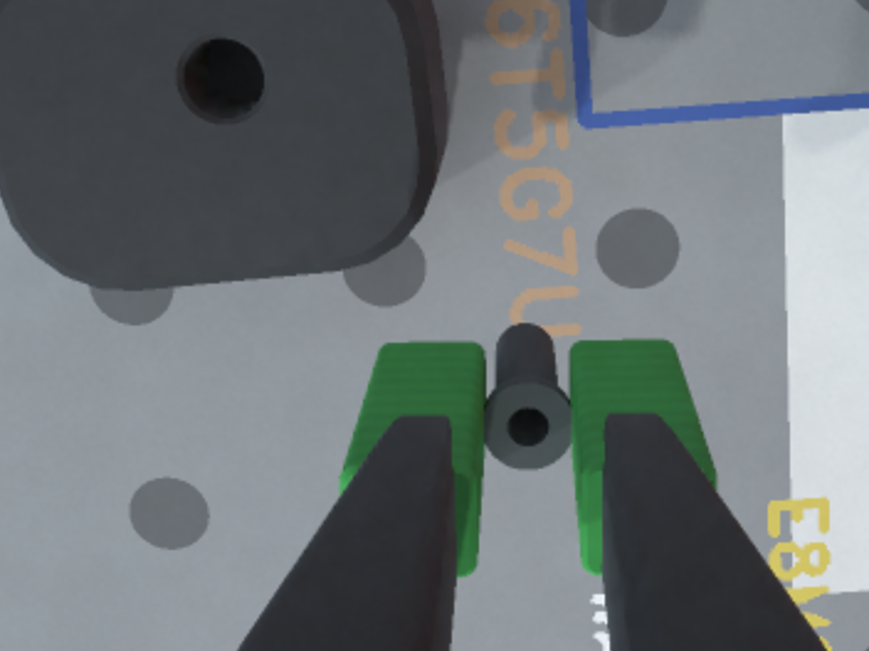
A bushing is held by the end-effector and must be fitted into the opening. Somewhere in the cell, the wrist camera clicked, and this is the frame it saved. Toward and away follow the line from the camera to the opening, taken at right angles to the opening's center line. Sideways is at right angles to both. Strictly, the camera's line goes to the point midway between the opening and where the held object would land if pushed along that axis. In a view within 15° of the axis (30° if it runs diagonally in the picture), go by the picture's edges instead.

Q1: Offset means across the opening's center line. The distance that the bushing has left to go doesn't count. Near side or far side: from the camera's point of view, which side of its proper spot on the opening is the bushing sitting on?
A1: Far side
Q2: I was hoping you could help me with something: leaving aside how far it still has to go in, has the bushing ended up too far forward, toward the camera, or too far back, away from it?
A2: back
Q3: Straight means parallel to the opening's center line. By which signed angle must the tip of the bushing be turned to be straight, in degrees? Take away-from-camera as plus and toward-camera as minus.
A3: -1.7°
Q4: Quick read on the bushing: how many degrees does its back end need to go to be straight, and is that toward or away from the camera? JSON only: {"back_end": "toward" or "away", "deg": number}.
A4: {"back_end": "away", "deg": 1.7}
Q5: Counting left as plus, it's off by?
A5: -40 mm
